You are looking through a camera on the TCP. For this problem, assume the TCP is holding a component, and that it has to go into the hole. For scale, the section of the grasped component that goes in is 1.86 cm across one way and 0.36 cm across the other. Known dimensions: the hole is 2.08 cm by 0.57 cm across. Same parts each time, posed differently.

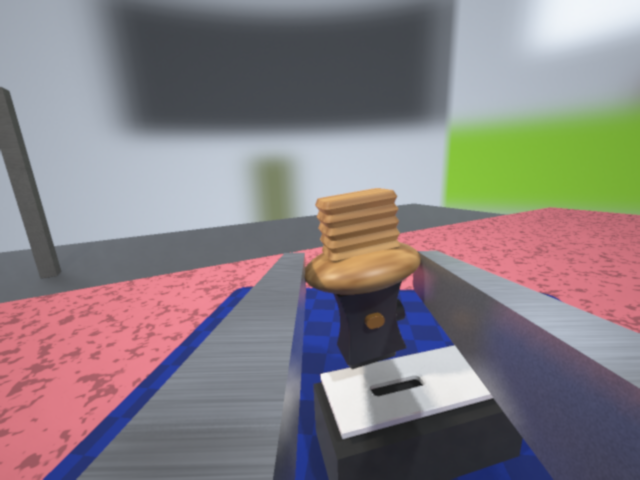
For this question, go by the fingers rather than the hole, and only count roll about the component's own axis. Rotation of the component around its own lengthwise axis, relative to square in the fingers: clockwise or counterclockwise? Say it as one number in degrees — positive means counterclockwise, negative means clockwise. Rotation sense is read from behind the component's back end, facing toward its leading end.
+13
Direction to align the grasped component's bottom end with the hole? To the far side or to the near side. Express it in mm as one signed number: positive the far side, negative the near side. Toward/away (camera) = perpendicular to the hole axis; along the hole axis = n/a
-1
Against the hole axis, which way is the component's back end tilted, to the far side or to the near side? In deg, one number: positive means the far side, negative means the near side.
-3
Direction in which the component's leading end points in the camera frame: [0.14, 0.95, 0.28]
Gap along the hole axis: 8 mm

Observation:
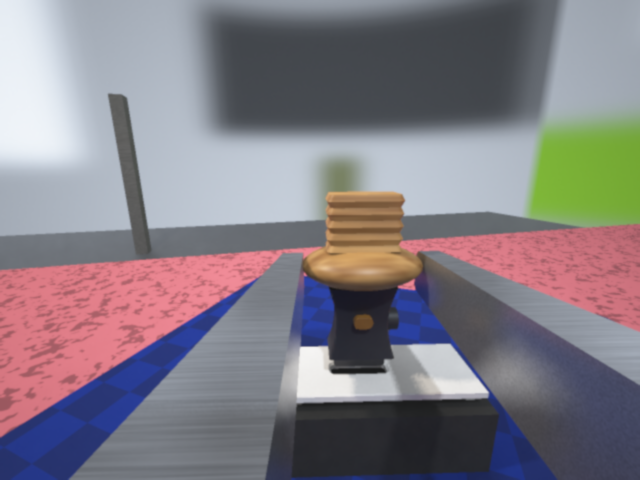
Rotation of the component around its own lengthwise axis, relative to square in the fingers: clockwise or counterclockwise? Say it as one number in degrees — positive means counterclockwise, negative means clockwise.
0
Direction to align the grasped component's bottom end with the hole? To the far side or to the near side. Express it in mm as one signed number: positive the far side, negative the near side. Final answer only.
0
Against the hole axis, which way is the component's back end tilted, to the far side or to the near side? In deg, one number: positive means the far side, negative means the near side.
0
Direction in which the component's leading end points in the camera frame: [0.01, 0.97, 0.25]
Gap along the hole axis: 2 mm

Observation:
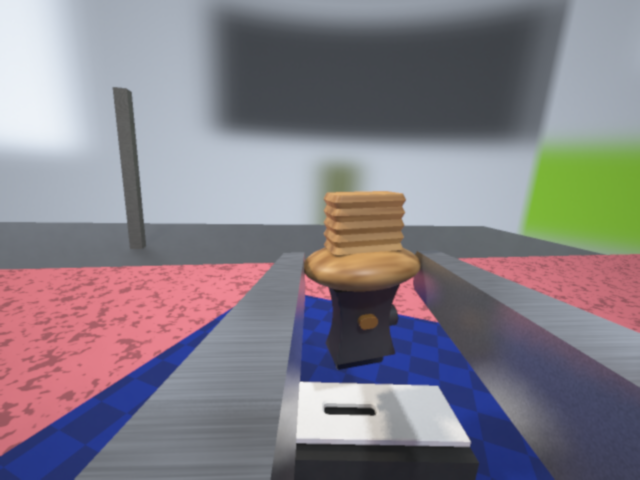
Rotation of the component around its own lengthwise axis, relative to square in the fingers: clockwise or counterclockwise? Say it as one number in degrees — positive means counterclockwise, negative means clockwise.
+13
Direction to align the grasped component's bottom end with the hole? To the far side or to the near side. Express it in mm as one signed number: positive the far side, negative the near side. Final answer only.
+1
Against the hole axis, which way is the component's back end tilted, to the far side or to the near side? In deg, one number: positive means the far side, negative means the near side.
-1
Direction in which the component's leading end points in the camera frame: [0.01, 0.97, 0.25]
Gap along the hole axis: 21 mm

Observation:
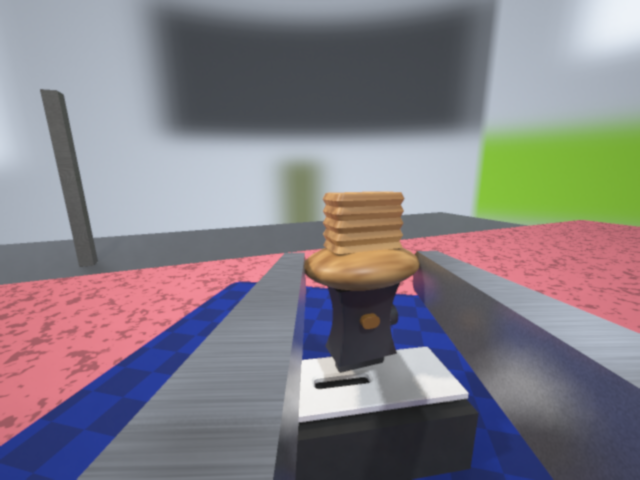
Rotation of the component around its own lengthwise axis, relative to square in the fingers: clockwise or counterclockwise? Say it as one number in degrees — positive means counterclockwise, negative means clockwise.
+17
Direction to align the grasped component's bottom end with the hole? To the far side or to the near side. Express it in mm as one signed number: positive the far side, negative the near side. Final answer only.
-2
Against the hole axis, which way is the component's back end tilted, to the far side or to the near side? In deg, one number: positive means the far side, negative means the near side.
+1
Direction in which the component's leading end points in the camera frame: [0.02, 0.98, 0.21]
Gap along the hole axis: 5 mm

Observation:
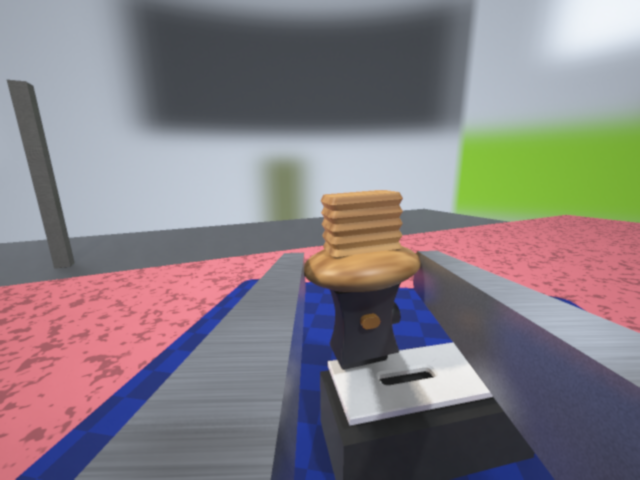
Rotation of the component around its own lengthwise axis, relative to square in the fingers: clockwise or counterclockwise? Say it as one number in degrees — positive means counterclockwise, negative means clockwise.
+13
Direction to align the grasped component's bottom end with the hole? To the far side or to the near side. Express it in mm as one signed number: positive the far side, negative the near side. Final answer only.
0
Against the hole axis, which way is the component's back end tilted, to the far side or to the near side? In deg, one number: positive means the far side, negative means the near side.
-1
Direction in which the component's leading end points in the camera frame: [0.06, 0.96, 0.26]
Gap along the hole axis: 2 mm

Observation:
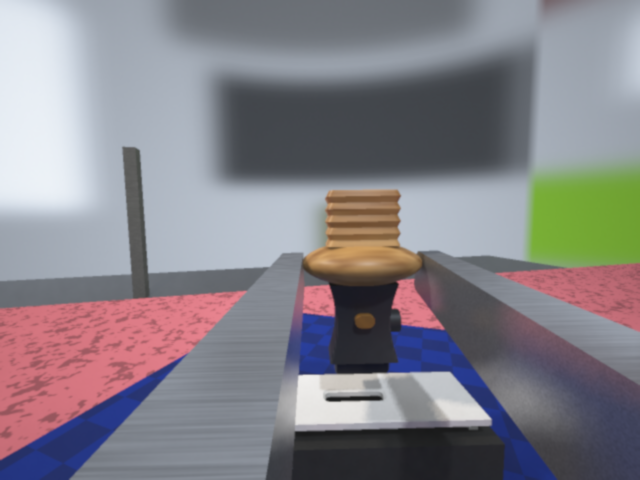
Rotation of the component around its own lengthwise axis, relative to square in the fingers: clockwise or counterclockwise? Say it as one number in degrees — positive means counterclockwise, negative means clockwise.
0
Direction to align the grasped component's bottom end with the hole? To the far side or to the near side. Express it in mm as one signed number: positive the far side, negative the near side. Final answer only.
0
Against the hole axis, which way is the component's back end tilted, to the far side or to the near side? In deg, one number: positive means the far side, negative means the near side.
0
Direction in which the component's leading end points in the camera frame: [0.02, 1.00, 0.09]
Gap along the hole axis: 9 mm

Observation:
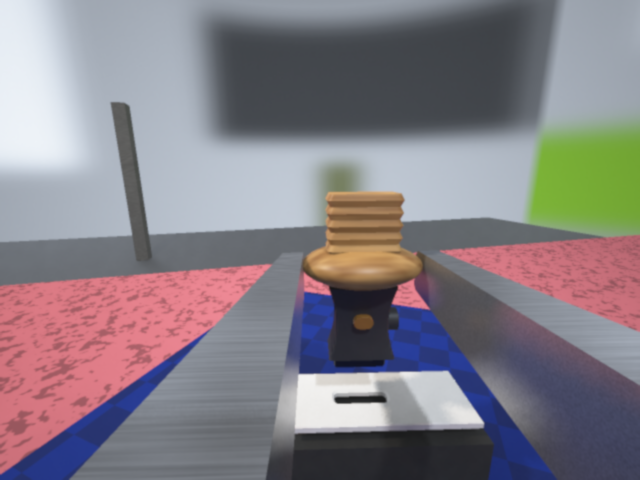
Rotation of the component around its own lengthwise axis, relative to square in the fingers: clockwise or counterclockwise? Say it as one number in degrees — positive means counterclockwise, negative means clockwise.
0
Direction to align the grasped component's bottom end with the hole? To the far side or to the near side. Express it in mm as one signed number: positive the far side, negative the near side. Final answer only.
+3
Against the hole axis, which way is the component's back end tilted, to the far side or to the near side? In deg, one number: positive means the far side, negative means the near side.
0
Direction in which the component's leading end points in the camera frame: [0.01, 0.97, 0.23]
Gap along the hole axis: 16 mm

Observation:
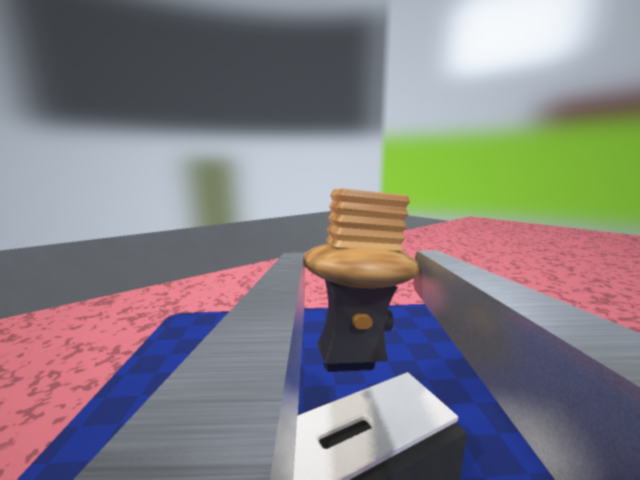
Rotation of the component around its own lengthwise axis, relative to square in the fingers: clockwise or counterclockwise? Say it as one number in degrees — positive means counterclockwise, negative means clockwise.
+11
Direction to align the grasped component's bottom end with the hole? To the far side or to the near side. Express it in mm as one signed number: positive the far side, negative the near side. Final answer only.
-5
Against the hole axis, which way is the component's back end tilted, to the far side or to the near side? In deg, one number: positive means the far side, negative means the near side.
+7
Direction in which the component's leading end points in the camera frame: [-0.09, 0.99, 0.14]
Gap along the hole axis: 22 mm
